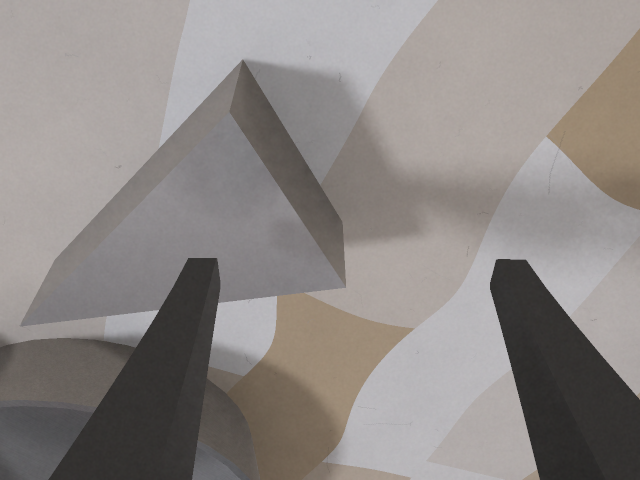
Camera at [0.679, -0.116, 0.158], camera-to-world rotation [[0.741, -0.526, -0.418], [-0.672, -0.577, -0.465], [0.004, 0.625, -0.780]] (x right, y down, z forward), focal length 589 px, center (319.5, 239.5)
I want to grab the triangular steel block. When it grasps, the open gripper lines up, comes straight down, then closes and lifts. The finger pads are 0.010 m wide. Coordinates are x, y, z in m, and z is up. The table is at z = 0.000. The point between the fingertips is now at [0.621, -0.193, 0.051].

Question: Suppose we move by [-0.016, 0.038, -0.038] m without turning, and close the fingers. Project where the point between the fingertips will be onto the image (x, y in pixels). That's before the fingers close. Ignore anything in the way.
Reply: [215, 134]

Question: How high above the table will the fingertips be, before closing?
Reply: 0.013 m

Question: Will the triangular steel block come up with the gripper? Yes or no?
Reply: No

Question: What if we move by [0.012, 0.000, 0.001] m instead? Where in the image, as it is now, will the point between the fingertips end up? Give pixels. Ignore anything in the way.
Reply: [394, 249]

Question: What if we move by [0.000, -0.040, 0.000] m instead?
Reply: [449, 351]

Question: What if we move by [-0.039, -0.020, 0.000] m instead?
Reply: [298, 377]

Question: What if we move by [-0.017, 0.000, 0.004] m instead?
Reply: [305, 316]
